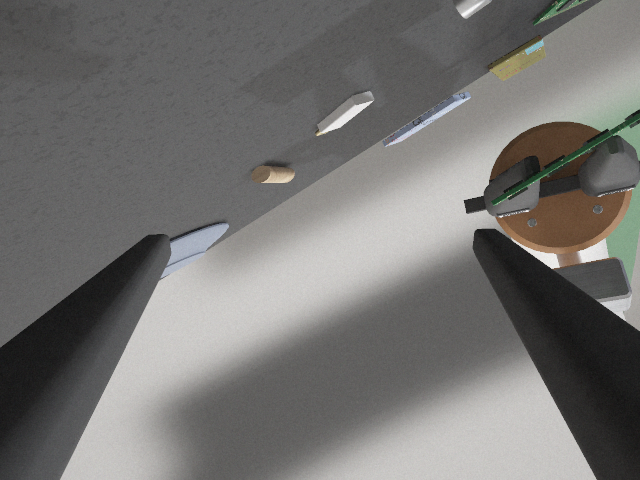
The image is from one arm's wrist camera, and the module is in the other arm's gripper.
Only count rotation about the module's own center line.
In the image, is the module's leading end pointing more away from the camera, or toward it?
toward

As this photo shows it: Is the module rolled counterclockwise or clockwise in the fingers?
counterclockwise
